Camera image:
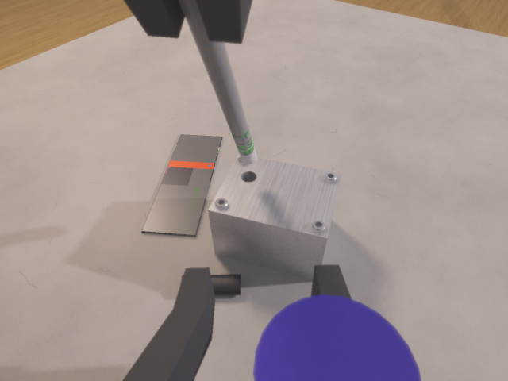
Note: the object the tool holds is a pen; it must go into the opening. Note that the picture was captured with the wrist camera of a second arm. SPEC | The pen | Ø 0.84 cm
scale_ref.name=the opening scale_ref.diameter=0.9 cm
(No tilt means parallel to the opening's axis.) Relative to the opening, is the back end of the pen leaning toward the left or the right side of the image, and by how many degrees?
Toward the left side, 6.9 degrees

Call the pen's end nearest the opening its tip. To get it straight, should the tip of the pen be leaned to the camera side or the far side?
Lean it 26.8° to the camera side.

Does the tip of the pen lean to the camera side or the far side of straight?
It leans to the far side, by 26.8°.
